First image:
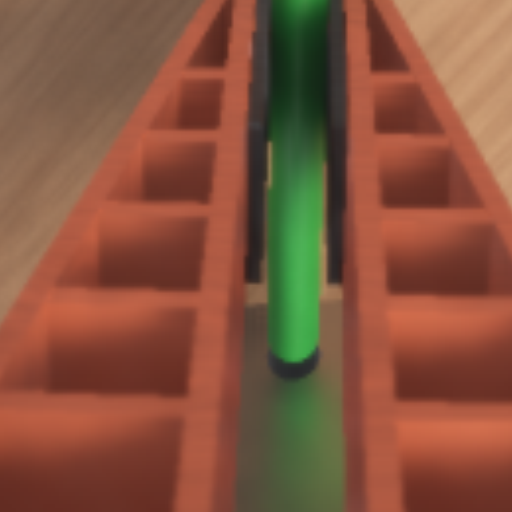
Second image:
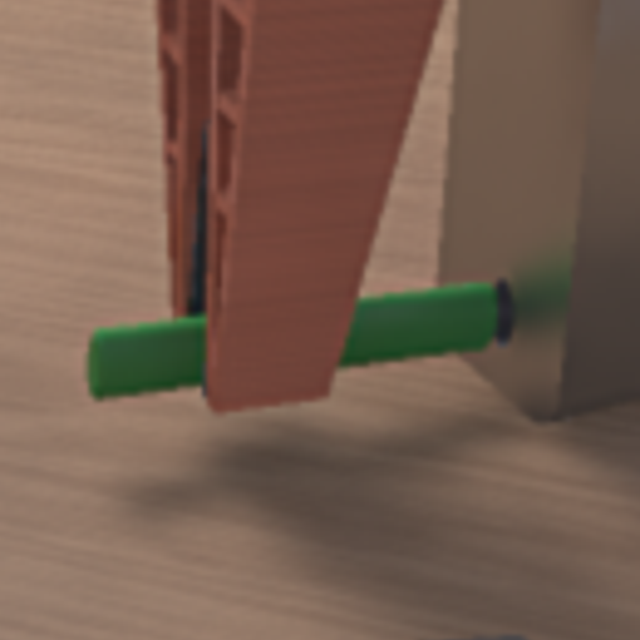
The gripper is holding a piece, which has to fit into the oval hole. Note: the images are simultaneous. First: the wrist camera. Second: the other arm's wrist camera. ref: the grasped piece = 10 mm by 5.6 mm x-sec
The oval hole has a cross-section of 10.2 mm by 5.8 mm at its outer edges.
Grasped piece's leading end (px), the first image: (292, 339)
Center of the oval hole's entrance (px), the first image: (293, 355)
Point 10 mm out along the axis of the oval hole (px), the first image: (287, 274)
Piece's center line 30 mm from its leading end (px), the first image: (298, 90)
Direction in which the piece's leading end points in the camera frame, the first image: [-0.02, 0.90, 0.44]
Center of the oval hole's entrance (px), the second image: (501, 313)
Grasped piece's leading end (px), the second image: (488, 315)
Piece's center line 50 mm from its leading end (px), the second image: (136, 360)
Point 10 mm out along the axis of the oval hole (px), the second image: (437, 328)
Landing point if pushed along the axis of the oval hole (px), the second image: (501, 312)
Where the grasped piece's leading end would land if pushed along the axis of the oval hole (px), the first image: (293, 355)

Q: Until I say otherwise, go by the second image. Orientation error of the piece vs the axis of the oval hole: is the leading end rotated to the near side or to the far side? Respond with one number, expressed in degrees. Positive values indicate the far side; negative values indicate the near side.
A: -1.8

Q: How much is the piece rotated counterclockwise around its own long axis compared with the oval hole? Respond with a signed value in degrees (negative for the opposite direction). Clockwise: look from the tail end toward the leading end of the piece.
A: 0.0

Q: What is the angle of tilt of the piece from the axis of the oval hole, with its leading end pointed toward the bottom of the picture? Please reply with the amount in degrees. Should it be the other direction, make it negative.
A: 5.6

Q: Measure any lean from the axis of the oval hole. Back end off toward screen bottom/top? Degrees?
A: Toward screen top, 5.6°
